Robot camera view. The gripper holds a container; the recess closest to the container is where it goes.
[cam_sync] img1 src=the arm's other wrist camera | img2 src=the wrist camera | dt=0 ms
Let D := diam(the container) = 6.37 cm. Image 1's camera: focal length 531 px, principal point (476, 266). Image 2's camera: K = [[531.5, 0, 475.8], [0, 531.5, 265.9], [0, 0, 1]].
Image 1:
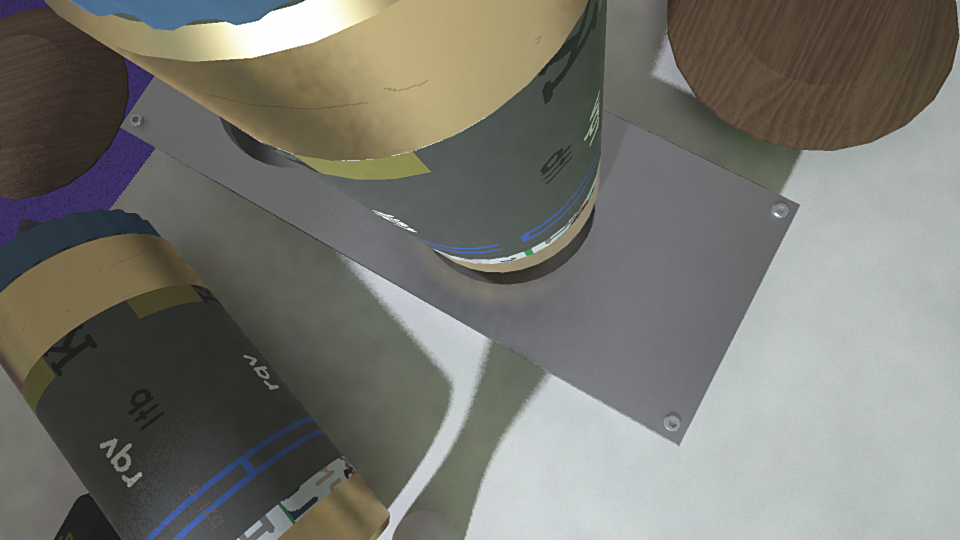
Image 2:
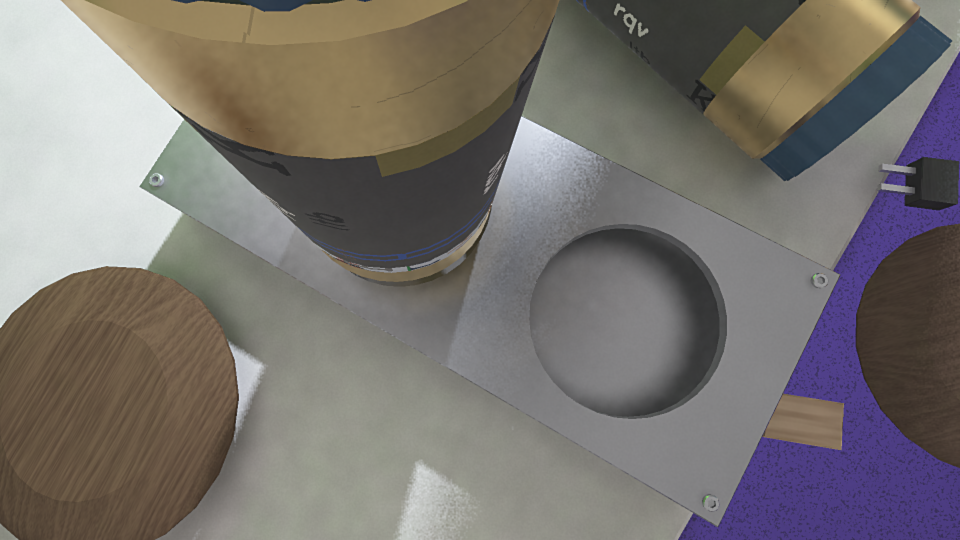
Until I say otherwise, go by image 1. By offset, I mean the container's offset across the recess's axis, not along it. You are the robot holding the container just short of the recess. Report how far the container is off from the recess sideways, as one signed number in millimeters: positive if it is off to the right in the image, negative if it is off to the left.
-1.0 mm
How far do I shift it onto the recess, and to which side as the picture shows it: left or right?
1.0 mm to the right
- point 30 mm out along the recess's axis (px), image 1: (503, 163)
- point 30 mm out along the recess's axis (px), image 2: (381, 167)
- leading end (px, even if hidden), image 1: (500, 177)
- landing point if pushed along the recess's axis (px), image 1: (501, 190)
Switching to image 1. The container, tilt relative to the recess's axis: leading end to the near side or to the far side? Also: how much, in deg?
0°
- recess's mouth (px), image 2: (402, 196)
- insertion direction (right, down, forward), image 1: [0.07, 0.17, 0.98]
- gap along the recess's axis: 13.2 mm
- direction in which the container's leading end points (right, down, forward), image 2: [-0.07, 0.18, 0.98]
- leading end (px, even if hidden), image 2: (396, 188)
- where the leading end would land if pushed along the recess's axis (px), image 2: (404, 200)
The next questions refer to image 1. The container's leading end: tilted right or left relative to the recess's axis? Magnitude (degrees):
right, 8°
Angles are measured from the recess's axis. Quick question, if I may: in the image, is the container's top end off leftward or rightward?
It is off 8° leftward.
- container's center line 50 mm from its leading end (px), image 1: (466, 113)
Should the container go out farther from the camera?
No
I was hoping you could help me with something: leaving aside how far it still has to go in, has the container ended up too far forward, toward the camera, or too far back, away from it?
back
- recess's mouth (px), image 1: (505, 193)
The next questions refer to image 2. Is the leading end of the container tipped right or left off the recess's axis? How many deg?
left, 8°
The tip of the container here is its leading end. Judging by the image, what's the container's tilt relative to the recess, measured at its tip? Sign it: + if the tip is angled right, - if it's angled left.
-8°
